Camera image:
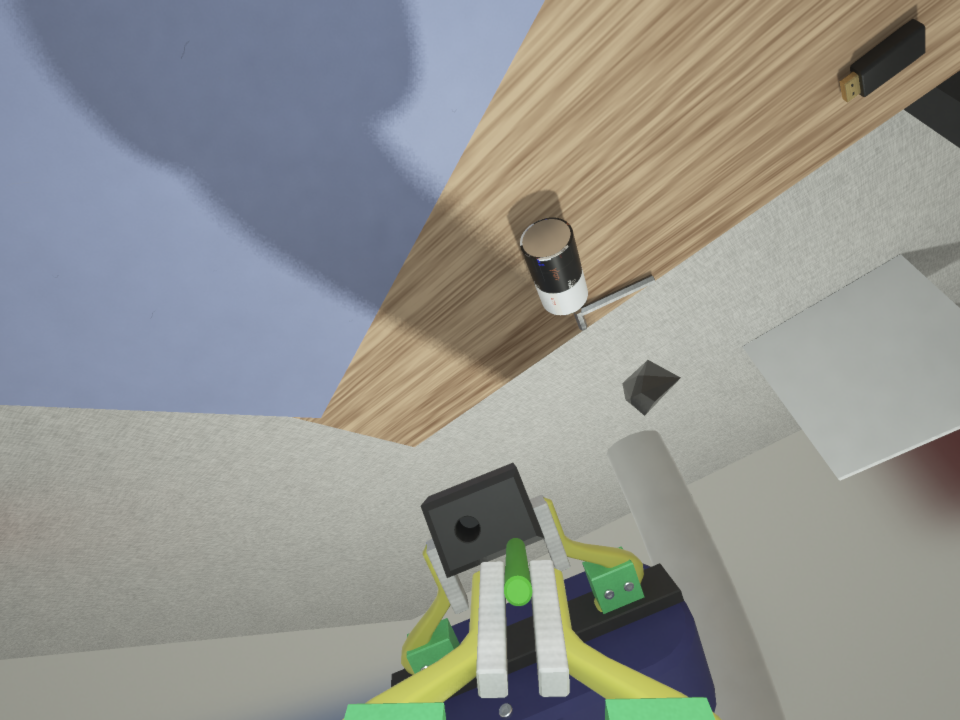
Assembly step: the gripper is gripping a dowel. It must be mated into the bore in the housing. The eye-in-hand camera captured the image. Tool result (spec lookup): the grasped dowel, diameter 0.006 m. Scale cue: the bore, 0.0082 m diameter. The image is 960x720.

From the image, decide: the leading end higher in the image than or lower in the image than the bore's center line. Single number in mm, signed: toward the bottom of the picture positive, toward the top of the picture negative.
4.3
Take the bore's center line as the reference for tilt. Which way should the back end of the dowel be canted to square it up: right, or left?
It should be canted right.
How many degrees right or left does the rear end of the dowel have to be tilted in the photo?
3° right.
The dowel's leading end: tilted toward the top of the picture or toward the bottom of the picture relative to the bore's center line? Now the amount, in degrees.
4° down
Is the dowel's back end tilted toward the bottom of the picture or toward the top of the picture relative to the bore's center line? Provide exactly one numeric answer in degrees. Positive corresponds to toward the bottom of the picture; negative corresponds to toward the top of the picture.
-4
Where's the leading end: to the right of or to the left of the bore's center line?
right
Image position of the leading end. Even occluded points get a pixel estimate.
(515, 547)
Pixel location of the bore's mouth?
(467, 529)
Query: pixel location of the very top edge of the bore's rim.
(467, 516)
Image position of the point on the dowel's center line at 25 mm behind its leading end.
(516, 563)
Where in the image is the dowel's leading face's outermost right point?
(523, 547)
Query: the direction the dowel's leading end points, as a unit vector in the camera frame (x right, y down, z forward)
[0.06, 0.20, 0.98]
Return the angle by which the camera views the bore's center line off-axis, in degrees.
11
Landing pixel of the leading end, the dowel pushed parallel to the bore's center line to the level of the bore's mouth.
(514, 543)
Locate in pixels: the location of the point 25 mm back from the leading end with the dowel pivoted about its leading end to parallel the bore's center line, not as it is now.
(521, 569)
